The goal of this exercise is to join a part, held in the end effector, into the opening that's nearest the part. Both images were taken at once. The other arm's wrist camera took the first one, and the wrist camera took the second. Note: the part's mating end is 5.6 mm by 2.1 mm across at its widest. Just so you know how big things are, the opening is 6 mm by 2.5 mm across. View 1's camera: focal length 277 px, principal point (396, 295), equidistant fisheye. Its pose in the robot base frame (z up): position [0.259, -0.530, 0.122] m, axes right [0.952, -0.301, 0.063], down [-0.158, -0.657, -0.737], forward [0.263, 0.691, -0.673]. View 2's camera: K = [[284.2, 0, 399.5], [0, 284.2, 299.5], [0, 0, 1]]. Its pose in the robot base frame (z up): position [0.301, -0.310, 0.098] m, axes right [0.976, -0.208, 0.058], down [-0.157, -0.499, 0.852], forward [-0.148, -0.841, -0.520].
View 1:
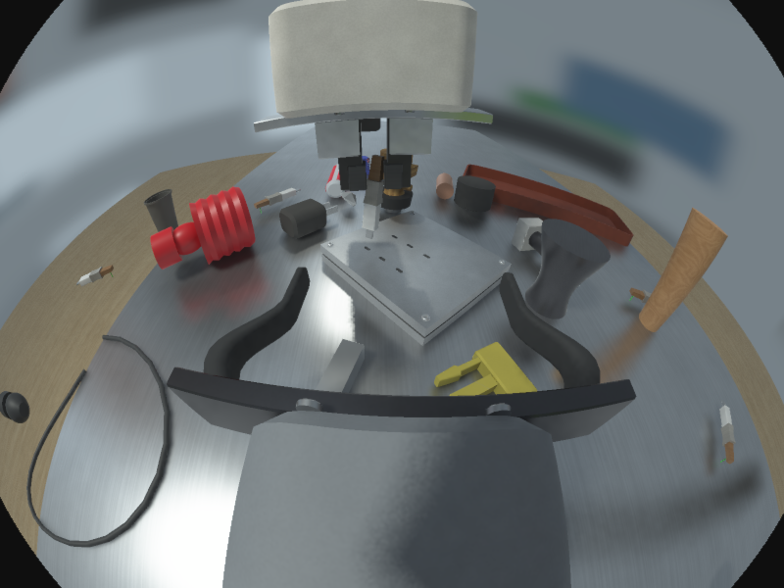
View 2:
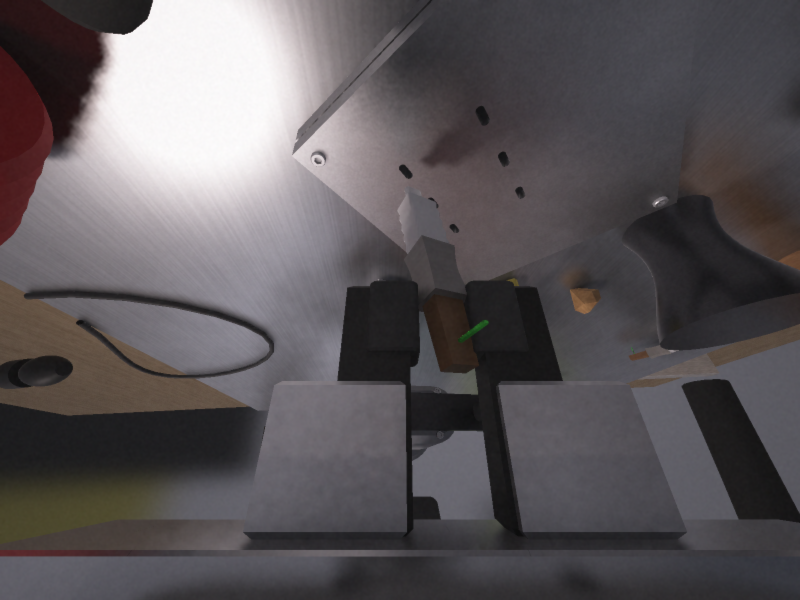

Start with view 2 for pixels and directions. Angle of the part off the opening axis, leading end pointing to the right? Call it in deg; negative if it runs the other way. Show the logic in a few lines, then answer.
Leading end at (412, 190)
50 mm back along its center line: (450, 334)
If it were straight, that would be at (431, 340)
The difference has a component of 20.0 px to the right
At about 4.69 px/mm, that's 20.0 / 4.69 = 4.3 mm
Its rear end leans asin(4.3 / 50) = 5° that way, so its leading end points to the left
Final answer: -5

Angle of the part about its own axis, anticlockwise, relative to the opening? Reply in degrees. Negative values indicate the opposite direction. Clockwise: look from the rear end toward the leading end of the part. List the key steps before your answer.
Across its leading end, its midline runs from (404, 187) to (419, 193)
Matched to the opening, that would run from (407, 185) to (417, 196)
So it's rolled about 24° anticlockwise
Final answer: 24

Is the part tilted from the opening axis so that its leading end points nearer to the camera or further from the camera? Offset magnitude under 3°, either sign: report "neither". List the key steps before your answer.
If it were straight, the part would be seen about 38° from end-on
It's seen about 36° from end-on
Its rear end leans 38 - 36 = 2° nearer to the camera, so its leading end points further from the camera
Final answer: neither

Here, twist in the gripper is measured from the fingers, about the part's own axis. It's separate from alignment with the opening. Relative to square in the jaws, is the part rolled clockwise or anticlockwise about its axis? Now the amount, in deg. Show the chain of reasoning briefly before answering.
Across its leading end, its midline runs from (404, 187) to (419, 193)
Square in the fingers, that would run from (403, 191) to (421, 190)
So it's rolled about 28° clockwise
Final answer: clockwise, 28°

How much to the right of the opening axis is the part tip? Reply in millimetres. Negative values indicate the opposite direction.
1.4

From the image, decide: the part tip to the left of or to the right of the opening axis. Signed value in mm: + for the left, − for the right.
-1.4
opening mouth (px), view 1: (367, 248)
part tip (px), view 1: (369, 237)
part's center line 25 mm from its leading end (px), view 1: (372, 204)
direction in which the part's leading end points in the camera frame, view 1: [-0.14, 0.77, 0.63]
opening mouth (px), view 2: (405, 171)
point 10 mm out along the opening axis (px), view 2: (408, 191)
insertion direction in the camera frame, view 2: [-0.06, -0.85, 0.52]
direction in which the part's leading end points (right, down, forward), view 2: [-0.14, -0.82, 0.55]
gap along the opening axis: 9.1 mm
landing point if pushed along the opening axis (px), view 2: (410, 172)
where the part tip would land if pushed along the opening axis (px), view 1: (369, 248)
